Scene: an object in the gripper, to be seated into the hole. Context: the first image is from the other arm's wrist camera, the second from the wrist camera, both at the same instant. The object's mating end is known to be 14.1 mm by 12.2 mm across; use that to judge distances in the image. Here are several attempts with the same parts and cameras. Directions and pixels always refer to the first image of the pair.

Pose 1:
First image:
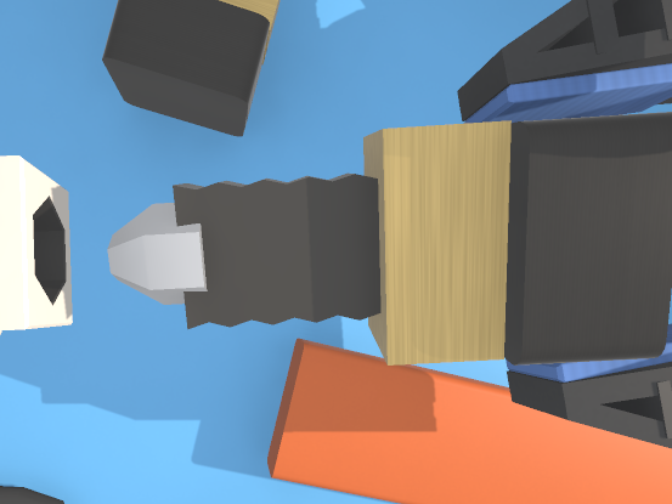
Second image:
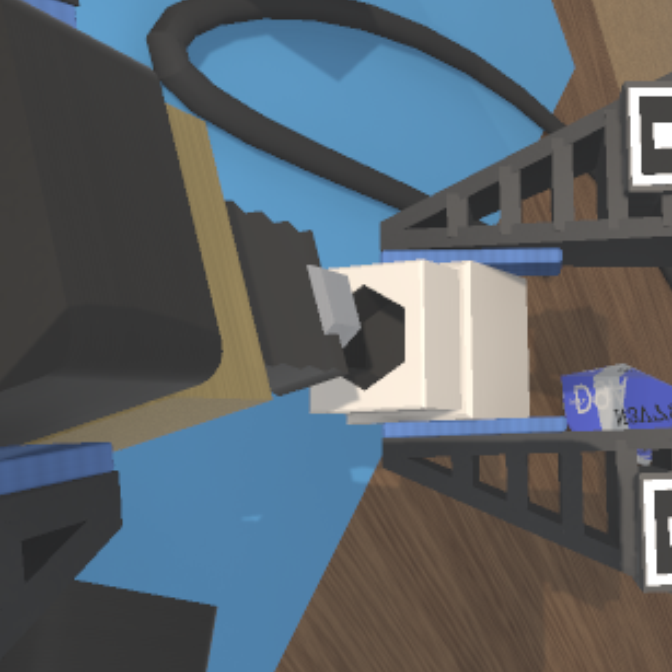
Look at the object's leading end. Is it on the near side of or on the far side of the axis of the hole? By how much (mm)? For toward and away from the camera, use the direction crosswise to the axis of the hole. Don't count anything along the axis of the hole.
near side, 1.4 mm

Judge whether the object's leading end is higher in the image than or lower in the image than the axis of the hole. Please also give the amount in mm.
lower, 1.3 mm

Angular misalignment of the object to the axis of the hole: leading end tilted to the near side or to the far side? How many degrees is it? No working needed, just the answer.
far side, 7°

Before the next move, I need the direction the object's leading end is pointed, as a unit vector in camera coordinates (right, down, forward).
[-1.00, 0.06, 0.03]

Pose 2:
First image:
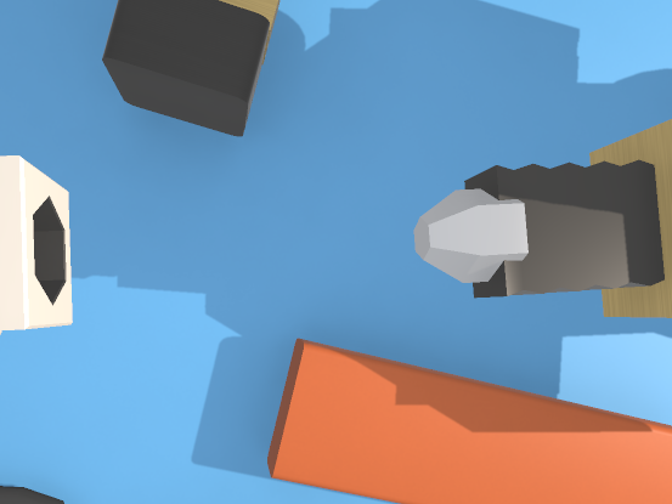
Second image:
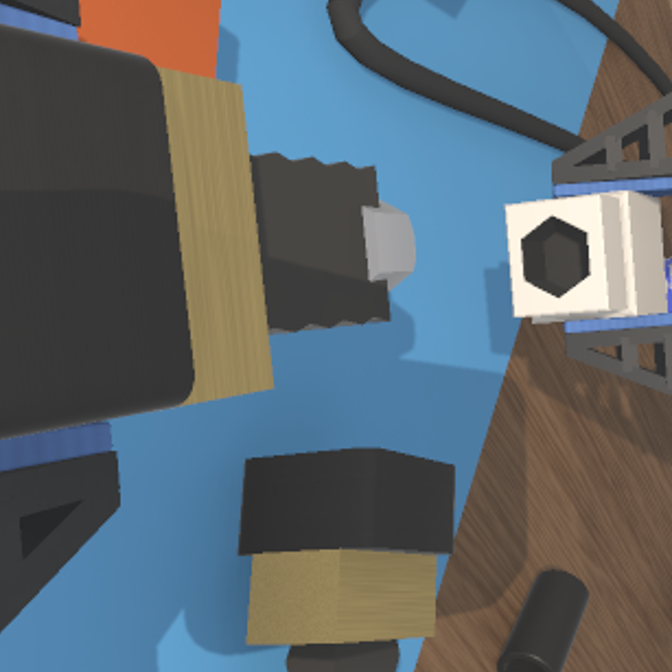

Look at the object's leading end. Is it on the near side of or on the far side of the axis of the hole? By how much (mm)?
0.0 mm

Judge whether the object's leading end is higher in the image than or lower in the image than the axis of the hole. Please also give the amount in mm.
lower, 0.1 mm

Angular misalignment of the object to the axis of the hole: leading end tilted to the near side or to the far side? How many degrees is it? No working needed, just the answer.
near side, 2°

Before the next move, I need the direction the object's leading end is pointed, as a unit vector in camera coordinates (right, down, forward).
[-0.99, 0.07, -0.14]

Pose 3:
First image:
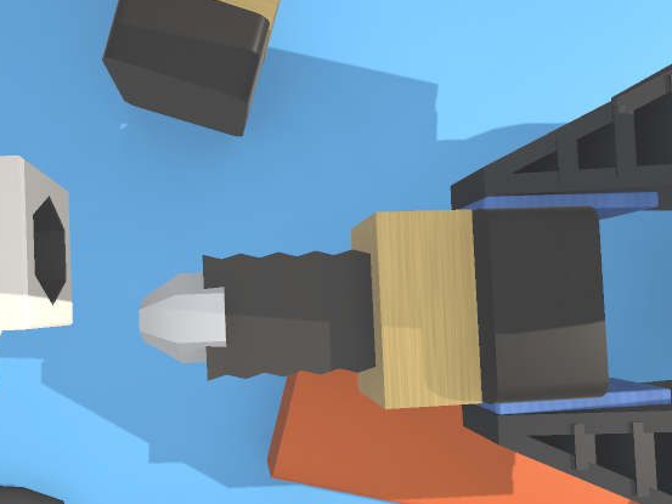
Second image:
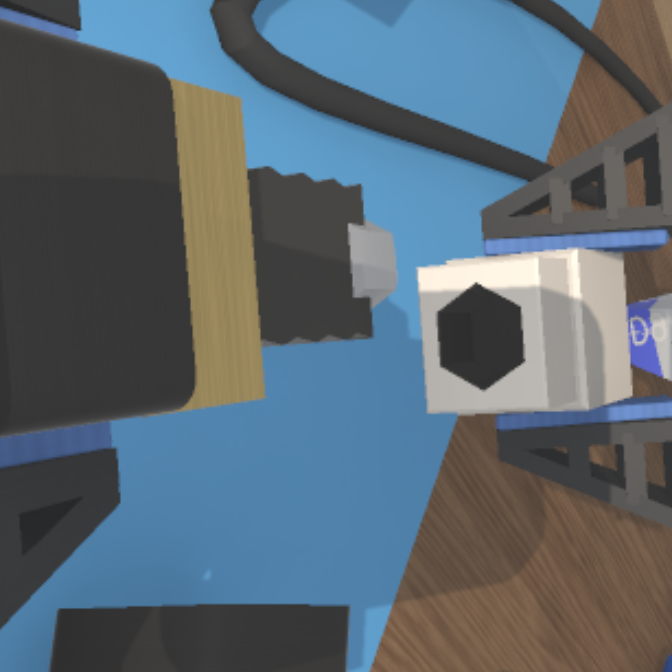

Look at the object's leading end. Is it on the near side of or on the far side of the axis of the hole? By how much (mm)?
far side, 8.3 mm

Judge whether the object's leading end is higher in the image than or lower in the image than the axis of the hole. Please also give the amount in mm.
lower, 10.8 mm

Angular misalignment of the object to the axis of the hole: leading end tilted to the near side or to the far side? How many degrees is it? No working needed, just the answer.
far side, 1°

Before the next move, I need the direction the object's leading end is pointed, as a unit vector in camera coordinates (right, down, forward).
[-1.00, 0.04, -0.09]
